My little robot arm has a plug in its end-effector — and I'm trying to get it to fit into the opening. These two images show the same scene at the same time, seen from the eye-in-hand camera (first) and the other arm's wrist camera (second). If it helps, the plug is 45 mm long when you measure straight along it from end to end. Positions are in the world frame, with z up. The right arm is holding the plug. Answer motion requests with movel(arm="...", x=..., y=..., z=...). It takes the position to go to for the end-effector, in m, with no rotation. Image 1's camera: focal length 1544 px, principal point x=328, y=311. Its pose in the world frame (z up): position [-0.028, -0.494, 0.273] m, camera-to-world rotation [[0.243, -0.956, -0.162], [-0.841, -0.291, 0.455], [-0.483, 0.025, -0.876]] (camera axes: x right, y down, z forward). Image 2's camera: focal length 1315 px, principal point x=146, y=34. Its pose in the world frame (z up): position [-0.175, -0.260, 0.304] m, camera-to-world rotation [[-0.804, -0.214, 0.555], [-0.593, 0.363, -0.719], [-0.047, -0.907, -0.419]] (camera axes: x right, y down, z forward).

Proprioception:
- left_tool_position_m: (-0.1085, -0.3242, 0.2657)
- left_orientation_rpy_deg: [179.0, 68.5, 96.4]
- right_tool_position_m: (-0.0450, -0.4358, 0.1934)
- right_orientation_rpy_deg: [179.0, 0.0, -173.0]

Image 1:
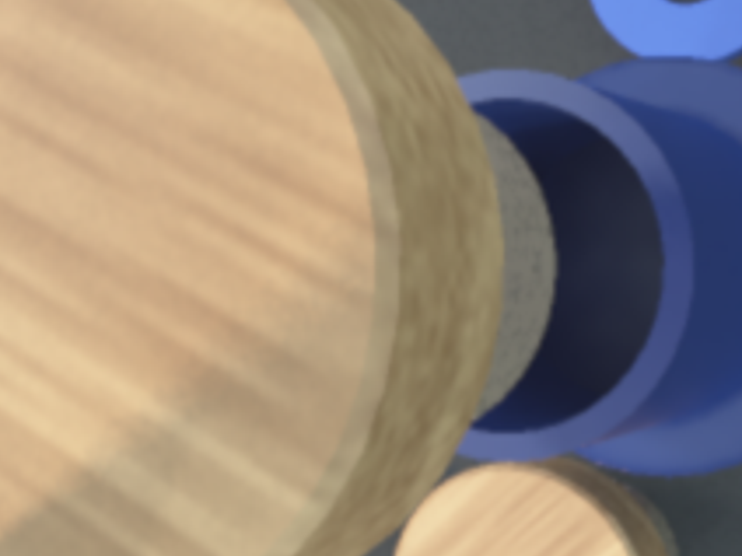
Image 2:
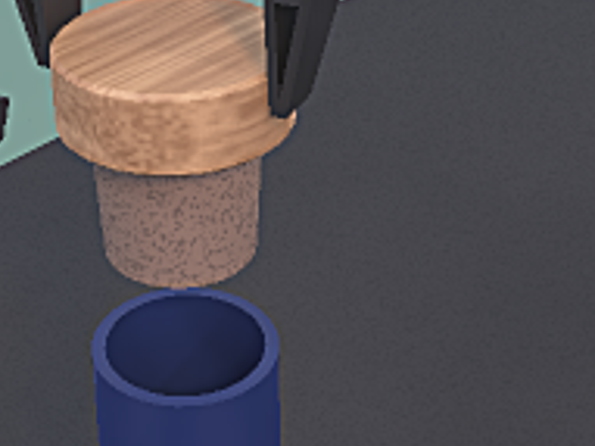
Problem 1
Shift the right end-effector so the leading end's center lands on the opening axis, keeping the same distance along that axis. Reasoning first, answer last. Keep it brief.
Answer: Now at (-0.0450, -0.4358, 0.1934)
Move by (0.0000, -0.0001, 0.0000)
x: -0.0450 + 0.0000 = -0.0450
y: -0.4358 - 0.0001 = -0.4359
z: 0.1934 + 0.0000 = 0.1934
Answer: movel(arm="right", x=-0.0450, y=-0.4359, z=0.1934)

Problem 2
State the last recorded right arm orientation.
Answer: [179.0, 0.0, -173.0]

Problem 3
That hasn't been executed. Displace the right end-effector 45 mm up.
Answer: movel(arm="right", x=-0.0450, y=-0.4358, z=0.2384)
